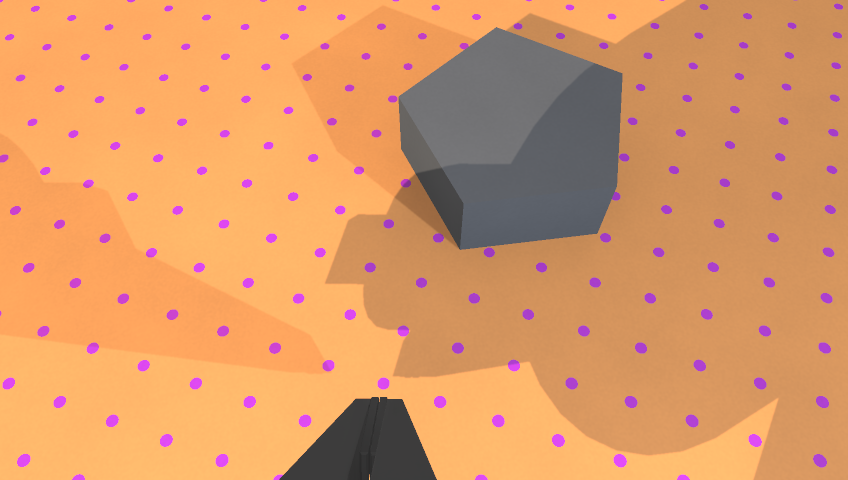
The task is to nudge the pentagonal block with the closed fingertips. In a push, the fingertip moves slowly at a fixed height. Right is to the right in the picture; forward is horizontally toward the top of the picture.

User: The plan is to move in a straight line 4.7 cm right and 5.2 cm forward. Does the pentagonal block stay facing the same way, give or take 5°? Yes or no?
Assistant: No

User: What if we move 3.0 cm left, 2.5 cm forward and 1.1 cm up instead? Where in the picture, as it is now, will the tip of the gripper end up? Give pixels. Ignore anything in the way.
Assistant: (232, 271)

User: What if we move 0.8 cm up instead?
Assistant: (377, 396)
